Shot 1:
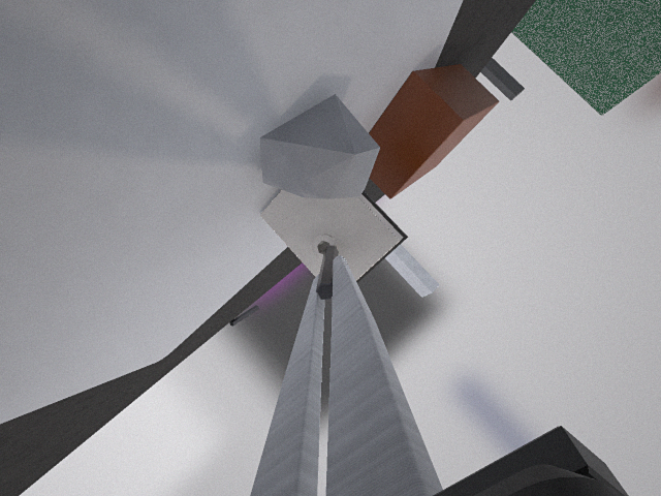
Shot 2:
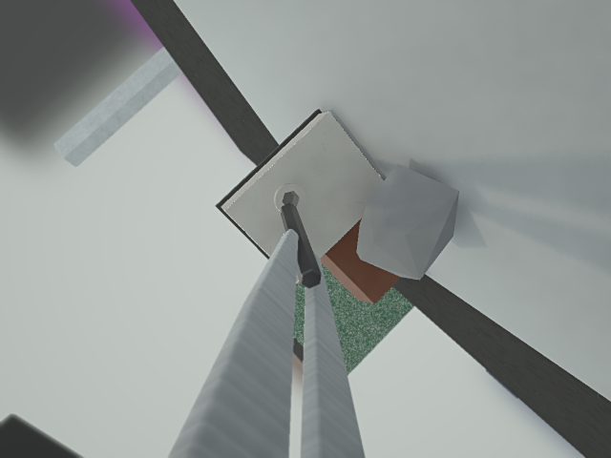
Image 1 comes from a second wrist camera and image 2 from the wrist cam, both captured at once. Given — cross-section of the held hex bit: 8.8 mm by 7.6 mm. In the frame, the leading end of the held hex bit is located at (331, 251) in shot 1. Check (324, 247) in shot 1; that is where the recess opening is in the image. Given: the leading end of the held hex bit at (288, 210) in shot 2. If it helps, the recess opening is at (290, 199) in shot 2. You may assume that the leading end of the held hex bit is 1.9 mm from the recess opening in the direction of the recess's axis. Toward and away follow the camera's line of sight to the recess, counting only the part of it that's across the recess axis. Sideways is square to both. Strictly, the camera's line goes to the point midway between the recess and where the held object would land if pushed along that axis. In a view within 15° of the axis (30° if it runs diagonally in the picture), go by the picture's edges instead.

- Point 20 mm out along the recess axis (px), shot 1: (312, 252)
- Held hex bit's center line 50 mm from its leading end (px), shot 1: (327, 279)
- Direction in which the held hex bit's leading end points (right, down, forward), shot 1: [0.04, -0.28, 0.96]
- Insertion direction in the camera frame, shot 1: [0.31, -0.16, 0.94]
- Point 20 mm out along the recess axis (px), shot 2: (302, 204)
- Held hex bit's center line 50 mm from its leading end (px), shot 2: (304, 258)
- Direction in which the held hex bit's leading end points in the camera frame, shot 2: [-0.16, -0.43, 0.89]
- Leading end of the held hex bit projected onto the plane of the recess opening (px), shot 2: (287, 209)
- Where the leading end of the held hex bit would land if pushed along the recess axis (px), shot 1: (332, 250)
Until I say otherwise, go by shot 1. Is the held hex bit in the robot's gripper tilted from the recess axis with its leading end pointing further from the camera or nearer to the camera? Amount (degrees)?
Further, 11.2 degrees
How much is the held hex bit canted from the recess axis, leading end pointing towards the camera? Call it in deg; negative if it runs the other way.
-11.2
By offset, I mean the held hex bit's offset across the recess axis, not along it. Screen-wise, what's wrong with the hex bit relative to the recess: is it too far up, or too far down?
It's too far down on the screen.
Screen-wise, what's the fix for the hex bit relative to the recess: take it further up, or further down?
Take it further up on the screen.
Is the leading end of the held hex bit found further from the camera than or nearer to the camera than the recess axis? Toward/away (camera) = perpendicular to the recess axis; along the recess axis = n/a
Nearer
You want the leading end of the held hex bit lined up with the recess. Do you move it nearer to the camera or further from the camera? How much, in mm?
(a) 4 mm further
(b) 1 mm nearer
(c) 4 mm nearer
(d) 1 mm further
a
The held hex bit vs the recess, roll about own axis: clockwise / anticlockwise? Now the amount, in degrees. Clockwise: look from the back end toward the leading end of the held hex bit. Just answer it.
Anticlockwise, 15.4 degrees
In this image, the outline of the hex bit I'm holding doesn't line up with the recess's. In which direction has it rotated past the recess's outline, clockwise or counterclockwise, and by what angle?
Counterclockwise, 15.4°.
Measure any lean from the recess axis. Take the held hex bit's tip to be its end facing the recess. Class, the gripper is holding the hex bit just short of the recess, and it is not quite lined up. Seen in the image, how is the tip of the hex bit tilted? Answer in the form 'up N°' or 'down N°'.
up 12.4°
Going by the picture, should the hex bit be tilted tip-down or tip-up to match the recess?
tip-down
